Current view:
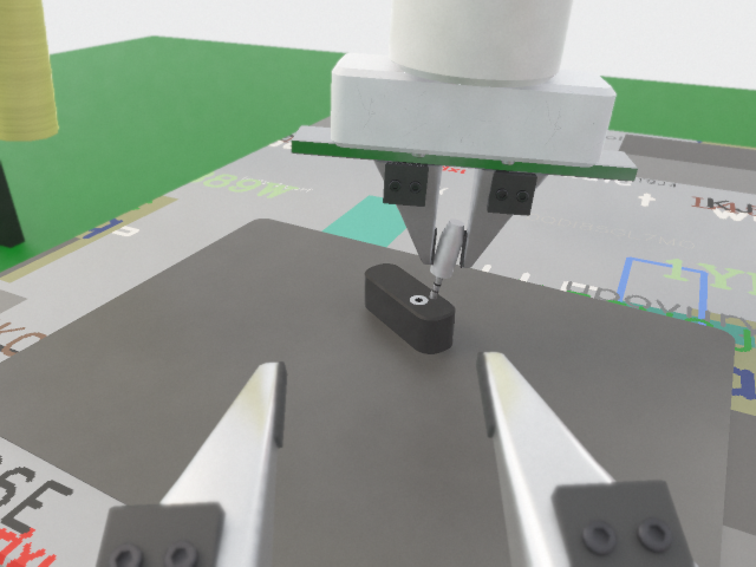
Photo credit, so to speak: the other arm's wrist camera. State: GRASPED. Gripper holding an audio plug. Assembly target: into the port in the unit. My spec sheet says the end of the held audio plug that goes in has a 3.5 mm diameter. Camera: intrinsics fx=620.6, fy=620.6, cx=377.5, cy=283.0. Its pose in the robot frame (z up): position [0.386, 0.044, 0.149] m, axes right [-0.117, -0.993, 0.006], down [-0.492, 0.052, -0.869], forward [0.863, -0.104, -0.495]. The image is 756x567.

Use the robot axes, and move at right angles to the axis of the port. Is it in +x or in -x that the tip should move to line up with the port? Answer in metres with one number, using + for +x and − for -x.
+0.0028

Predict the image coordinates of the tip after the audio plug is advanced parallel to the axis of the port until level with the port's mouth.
(432, 302)

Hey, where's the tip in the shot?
(432, 298)

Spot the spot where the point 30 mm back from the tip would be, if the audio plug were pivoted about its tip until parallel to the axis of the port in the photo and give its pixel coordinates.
(436, 239)

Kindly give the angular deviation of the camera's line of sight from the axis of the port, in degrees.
59 deg

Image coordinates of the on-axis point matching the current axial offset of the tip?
(419, 296)

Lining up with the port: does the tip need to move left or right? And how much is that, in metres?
left, 0.0063 m

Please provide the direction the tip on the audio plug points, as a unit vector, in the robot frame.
[0.04, 0.21, -0.98]

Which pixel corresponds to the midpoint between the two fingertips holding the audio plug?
(446, 264)

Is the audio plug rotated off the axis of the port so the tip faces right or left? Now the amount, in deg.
left, 12 deg

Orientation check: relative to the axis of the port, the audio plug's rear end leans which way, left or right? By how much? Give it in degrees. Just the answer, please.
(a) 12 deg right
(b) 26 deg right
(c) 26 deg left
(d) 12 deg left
a

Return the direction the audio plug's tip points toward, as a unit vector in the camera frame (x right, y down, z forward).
[-0.22, 0.84, 0.49]

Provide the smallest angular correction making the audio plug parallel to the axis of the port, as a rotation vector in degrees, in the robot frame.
[-12, 2, 0]

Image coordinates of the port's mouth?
(418, 300)
